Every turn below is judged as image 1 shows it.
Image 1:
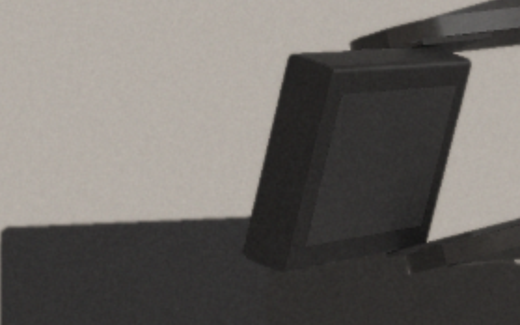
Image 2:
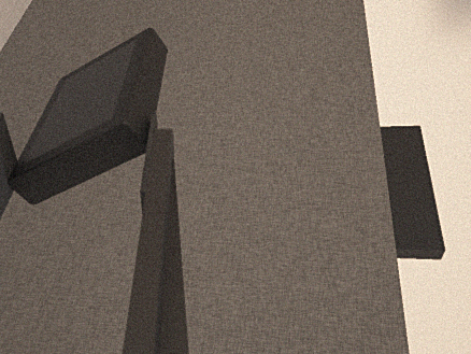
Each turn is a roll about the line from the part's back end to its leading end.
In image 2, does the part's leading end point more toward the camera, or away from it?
Away

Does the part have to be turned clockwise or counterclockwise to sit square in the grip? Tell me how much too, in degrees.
Counterclockwise, 32°

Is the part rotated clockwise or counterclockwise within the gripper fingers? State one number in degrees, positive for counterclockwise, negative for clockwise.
-32

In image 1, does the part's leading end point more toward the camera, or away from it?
Toward
